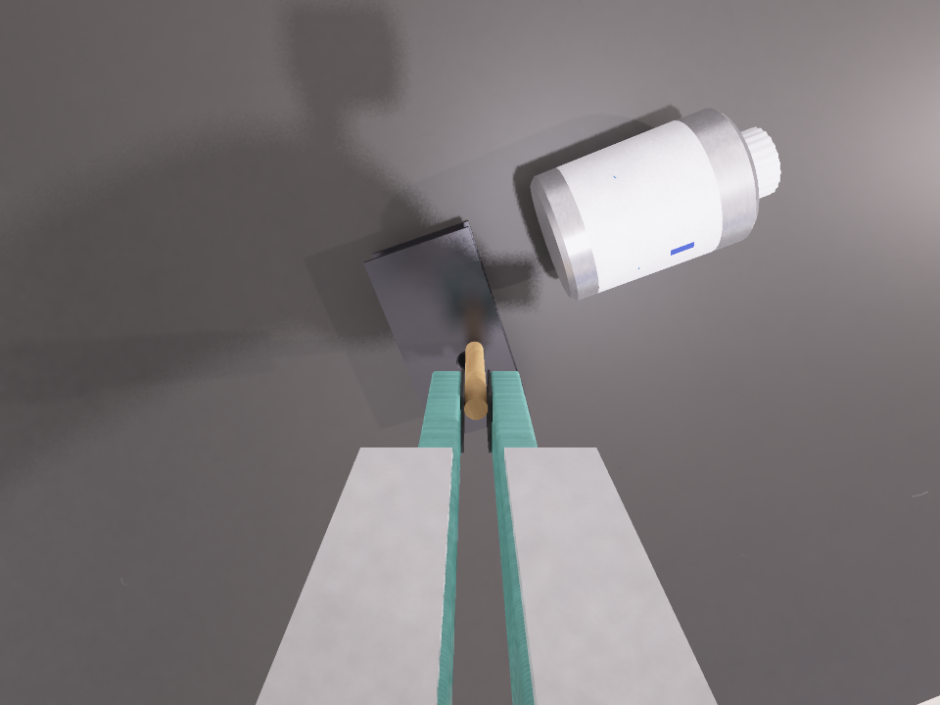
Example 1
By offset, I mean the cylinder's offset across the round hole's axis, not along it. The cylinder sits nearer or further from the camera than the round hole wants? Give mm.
Nearer, 6 mm.
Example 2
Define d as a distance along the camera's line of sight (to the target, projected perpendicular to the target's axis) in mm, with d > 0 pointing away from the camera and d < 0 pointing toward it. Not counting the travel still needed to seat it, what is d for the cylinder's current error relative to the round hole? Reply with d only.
-6
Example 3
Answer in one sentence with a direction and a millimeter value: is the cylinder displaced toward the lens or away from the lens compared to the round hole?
It is displaced 6 mm toward the lens.
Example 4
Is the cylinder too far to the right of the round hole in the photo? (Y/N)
Y
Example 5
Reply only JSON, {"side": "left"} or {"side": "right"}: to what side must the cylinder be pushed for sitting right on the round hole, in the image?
{"side": "left"}
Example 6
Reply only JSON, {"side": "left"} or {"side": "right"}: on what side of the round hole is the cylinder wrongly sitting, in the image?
{"side": "right"}
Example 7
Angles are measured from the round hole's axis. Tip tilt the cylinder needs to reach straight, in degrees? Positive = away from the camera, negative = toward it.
-3°
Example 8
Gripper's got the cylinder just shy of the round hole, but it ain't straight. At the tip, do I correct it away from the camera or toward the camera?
Toward
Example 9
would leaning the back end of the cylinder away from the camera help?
yes
